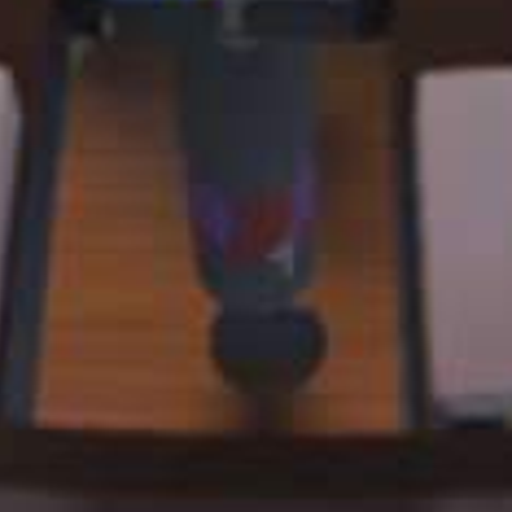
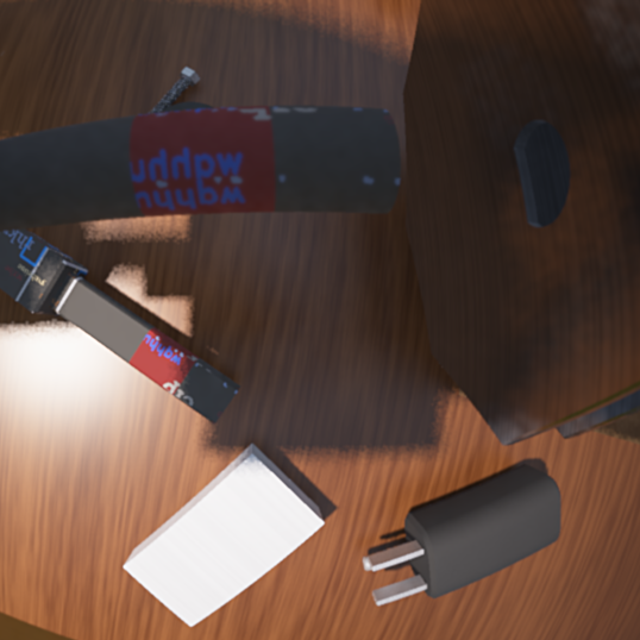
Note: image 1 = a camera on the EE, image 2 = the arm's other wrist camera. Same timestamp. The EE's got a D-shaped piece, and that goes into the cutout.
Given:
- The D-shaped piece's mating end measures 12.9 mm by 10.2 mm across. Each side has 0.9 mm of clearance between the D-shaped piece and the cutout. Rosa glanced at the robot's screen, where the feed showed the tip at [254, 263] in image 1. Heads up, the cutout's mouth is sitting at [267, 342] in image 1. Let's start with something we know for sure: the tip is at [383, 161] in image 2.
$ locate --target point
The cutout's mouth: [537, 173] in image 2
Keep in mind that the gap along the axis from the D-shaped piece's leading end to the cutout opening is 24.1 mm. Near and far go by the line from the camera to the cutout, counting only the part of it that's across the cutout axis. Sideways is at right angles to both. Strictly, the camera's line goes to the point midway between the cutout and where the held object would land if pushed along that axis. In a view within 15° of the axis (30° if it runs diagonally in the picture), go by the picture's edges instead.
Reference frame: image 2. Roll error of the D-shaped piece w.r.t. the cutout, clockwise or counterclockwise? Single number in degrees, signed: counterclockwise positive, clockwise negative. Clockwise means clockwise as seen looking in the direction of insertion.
0

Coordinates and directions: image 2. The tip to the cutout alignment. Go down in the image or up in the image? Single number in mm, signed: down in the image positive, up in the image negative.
-0.7

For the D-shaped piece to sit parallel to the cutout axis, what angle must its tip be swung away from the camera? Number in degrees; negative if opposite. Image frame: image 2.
0
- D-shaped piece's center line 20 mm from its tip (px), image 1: [249, 180]
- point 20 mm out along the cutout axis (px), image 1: [263, 277]
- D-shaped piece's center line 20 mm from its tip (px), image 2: [219, 160]
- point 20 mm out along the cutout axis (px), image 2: [412, 157]
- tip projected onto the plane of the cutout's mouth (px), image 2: [539, 178]
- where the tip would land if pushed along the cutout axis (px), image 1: [260, 342]

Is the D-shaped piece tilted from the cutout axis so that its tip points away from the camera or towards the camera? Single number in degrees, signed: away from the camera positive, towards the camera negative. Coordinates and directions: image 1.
0
